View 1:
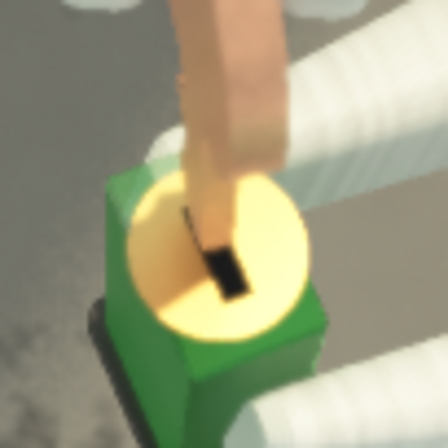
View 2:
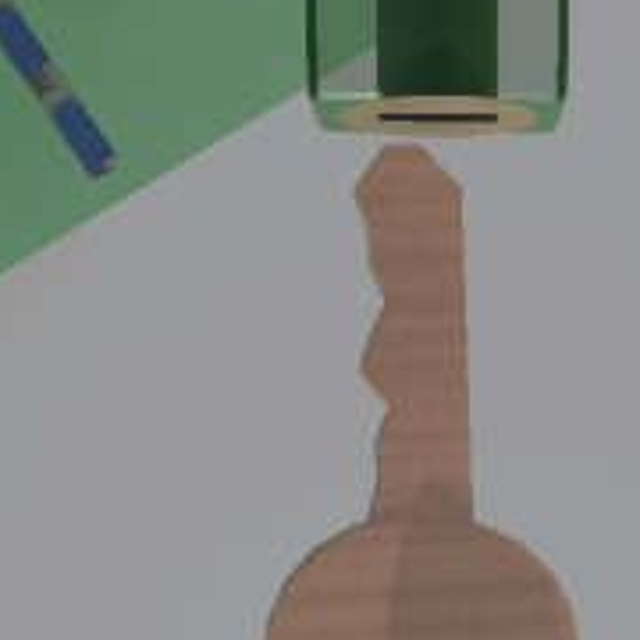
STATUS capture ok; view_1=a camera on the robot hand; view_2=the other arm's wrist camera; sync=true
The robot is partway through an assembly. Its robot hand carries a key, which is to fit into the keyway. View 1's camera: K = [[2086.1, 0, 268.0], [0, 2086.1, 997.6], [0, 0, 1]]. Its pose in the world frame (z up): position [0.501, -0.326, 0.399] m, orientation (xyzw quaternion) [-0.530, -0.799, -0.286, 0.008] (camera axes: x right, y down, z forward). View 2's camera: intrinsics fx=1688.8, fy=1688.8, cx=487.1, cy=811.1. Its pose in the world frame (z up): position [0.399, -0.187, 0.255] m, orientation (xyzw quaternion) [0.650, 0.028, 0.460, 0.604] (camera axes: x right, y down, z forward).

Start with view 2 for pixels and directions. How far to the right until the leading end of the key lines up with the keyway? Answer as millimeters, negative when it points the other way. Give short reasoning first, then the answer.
Leading end at [400, 146], keyway at [437, 117]
Gap along the axis ≈ 2.0 mm
Pushed straight in, it lands at [399, 116]
Its miss has a component of 38.1 px to the left
Scale that way ≈ 13.87 px/mm
Offset = 38.1 / 13.87 = 2.7 mm
Answer: 2.7

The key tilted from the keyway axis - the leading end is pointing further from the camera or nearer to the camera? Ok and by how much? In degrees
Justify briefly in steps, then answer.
If it were straight, the key would be seen about 80° from end-on
It's seen about 83° from end-on
Its tail end leans 83 - 80 = 3° further from the camera, so its leading end points nearer to the camera
Answer: Nearer, 3 degrees

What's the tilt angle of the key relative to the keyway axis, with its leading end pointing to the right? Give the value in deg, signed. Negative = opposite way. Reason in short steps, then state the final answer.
Leading end at [400, 146]
30 mm back along its center line: [417, 562]
If it were straight, that would be at [404, 564]
The difference has a component of 13.4 px to the right
At about 13.1 px/mm, that's 13.4 / 13.1 = 1.0 mm
Its tail end leans asin(1.0 / 30) = 2° that way, so its leading end points to the left
Answer: -2

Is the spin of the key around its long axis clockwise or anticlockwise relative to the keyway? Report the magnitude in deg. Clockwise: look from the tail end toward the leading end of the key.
Clockwise, 9 degrees
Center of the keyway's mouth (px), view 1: [218, 251]
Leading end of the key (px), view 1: [205, 209]
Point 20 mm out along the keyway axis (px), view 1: [235, 130]
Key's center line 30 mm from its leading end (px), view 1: [209, 27]
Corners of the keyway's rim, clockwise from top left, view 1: [180, 209], [212, 196], [255, 294], [223, 306]
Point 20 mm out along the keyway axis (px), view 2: [439, 402]
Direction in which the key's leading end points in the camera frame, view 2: [-0.03, -0.97, -0.26]
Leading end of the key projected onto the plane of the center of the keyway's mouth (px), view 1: [204, 220]

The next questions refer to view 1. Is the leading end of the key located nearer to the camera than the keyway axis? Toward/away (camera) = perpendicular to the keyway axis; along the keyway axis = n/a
No
